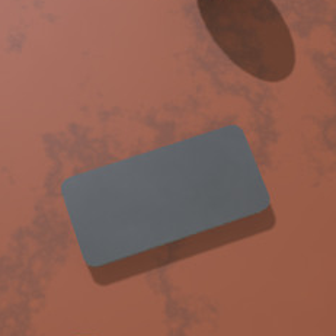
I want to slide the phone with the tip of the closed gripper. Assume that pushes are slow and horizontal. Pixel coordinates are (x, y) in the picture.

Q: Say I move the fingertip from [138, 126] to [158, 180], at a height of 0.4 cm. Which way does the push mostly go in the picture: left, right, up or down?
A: down

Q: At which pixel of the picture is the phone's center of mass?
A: [164, 195]

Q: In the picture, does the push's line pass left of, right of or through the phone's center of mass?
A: Through it

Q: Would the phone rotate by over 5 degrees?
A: No.
